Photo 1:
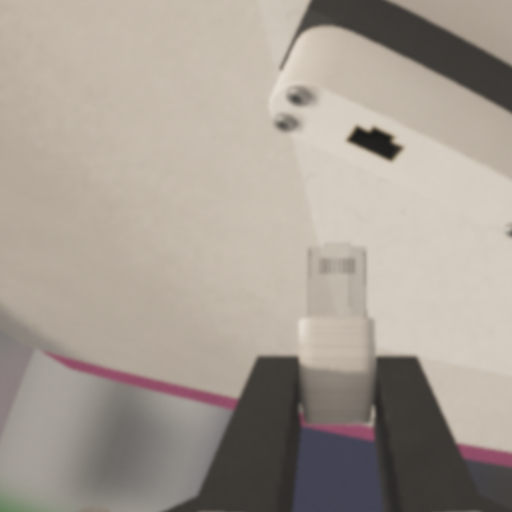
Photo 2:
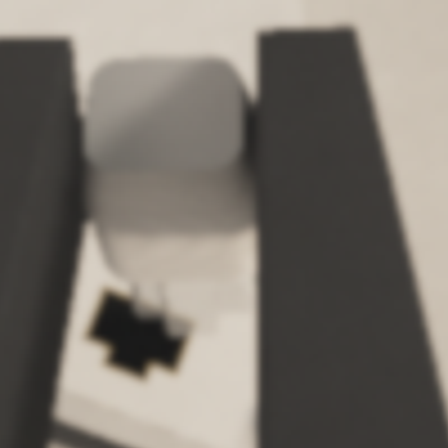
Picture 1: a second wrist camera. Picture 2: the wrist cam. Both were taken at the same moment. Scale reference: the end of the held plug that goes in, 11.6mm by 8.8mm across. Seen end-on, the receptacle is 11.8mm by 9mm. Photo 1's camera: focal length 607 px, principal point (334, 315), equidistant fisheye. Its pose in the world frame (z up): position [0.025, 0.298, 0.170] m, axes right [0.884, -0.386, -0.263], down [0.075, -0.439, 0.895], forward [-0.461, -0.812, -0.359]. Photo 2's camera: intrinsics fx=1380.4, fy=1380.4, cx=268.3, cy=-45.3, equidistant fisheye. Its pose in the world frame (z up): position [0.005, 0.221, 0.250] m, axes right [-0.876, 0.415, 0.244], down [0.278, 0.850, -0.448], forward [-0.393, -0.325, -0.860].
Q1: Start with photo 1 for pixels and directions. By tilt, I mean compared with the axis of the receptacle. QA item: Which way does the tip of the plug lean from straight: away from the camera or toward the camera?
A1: The tip leans 8° toward the camera.
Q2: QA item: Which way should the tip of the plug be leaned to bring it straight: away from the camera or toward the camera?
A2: The tip should be leaned 8° away from the camera.
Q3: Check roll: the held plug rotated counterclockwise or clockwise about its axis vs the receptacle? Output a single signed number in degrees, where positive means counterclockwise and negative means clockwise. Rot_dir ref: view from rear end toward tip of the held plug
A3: 19
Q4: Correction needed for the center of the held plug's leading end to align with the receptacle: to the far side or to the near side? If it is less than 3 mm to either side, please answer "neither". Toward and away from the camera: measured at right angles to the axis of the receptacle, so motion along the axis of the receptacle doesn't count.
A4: neither
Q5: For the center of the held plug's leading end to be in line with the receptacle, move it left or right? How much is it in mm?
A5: 1 mm right
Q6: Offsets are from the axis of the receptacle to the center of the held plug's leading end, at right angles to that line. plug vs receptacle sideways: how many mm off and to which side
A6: 1 mm, left
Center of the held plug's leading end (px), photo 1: (337, 250)
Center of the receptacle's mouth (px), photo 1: (374, 144)
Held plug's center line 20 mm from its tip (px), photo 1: (337, 345)
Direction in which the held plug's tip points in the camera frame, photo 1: [0.00, -0.98, 0.21]
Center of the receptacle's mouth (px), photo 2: (140, 330)
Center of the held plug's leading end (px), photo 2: (194, 286)
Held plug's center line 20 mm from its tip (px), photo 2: (179, 199)
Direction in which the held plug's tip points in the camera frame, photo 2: [0.02, 0.60, 0.80]
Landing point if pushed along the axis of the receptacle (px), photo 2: (146, 342)
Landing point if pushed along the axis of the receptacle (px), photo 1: (371, 139)
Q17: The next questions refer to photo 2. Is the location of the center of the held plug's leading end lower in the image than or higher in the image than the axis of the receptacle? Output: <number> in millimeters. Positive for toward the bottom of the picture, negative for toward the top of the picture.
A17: 1
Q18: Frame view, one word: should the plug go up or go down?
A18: up
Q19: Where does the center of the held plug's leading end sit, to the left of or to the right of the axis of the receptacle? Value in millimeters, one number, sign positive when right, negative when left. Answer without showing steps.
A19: 1
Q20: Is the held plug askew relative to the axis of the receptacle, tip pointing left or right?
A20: Right
